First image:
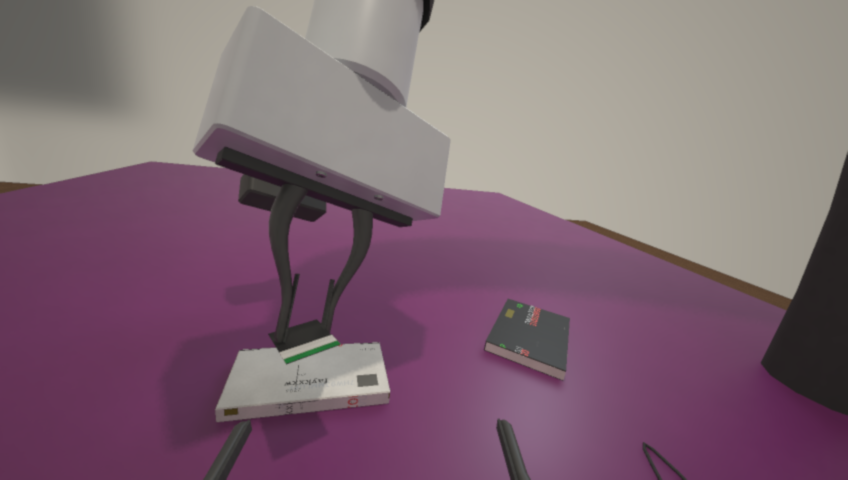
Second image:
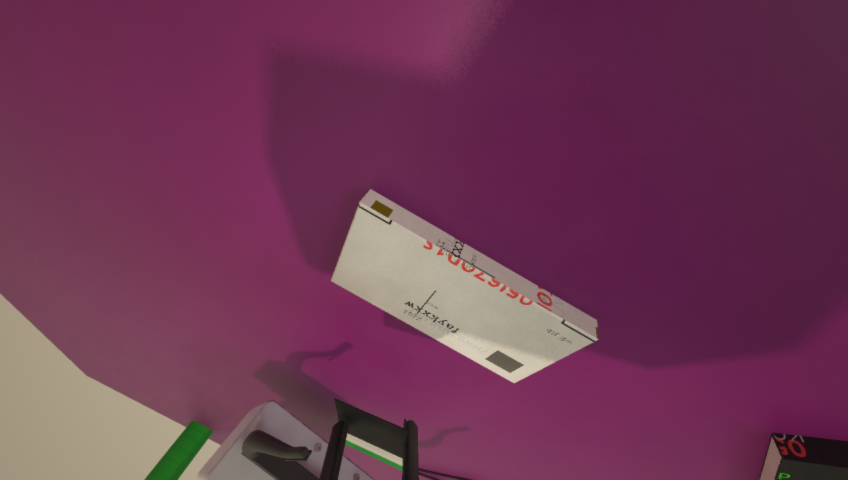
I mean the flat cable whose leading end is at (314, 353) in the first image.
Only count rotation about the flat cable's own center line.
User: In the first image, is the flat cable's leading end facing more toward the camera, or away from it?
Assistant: toward

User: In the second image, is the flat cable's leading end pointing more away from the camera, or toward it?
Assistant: away

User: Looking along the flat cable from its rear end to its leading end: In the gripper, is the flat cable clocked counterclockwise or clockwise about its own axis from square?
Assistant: clockwise
